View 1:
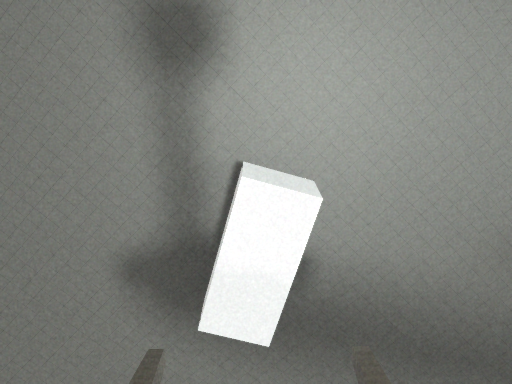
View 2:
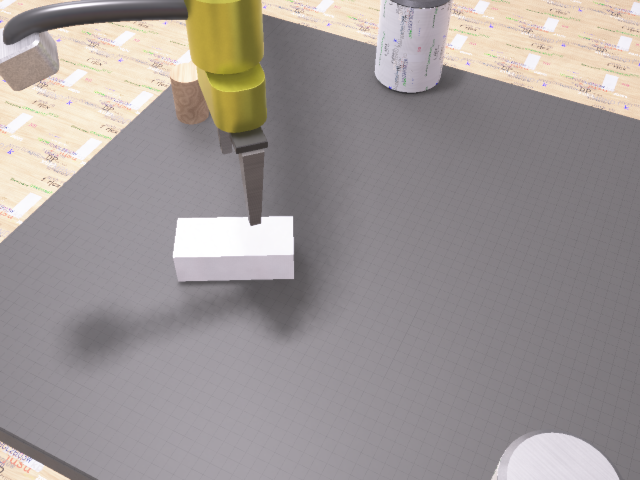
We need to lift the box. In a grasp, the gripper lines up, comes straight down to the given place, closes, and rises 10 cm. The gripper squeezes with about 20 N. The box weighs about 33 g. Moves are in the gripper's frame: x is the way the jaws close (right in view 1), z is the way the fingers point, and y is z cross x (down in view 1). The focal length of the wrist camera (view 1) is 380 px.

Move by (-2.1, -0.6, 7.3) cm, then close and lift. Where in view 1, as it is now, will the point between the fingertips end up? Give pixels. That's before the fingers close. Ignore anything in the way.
(221, 257)

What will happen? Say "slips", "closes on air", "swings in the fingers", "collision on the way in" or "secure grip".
collision on the way in
